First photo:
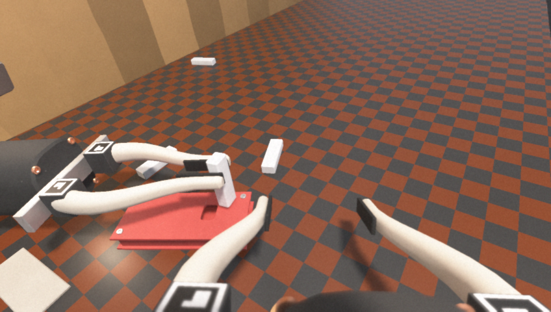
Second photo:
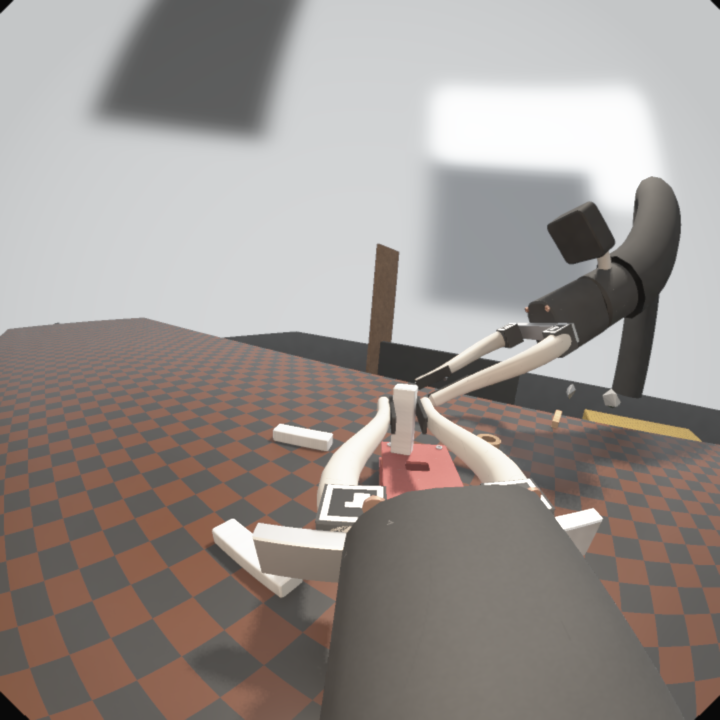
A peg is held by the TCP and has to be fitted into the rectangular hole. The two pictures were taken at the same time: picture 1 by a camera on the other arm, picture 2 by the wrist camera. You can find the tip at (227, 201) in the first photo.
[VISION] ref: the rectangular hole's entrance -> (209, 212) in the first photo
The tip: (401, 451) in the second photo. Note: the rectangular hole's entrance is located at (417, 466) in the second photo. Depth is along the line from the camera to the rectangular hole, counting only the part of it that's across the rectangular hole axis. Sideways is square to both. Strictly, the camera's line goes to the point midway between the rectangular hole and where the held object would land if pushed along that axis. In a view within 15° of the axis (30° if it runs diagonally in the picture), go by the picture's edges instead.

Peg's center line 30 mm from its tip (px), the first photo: (219, 169)
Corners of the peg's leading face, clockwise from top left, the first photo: (227, 195), (235, 197), (228, 207), (219, 205)
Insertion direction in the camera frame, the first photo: [0.10, 0.77, 0.64]
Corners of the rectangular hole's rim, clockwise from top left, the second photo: (404, 460), (427, 462), (430, 471), (406, 470)
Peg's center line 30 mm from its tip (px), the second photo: (404, 403)
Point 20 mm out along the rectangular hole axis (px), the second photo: (422, 434)
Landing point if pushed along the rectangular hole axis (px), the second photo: (401, 454)
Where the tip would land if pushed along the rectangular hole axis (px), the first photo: (228, 203)

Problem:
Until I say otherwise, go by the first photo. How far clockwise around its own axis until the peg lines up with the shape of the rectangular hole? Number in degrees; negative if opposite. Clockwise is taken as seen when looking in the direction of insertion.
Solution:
-18

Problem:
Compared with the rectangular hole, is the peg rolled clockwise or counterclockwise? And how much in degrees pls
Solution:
Clockwise, 18 deg

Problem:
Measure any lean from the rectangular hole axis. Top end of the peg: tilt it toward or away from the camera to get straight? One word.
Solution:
toward

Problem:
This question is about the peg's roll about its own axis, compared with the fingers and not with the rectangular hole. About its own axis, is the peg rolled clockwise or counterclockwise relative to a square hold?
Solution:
Clockwise

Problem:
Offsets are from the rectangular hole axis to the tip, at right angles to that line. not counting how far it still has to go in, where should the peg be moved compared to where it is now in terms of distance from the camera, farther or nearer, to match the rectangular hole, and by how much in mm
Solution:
nearer, 1.6 mm

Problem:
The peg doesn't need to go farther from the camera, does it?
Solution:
No, it doesn't.

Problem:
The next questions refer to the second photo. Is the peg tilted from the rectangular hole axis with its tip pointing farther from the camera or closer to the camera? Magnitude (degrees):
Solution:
Farther, 1 deg

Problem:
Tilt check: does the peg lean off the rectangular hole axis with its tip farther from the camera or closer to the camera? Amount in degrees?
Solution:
Farther, 1 deg

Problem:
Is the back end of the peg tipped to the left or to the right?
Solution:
left

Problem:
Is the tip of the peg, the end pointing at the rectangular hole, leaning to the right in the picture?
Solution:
Yes
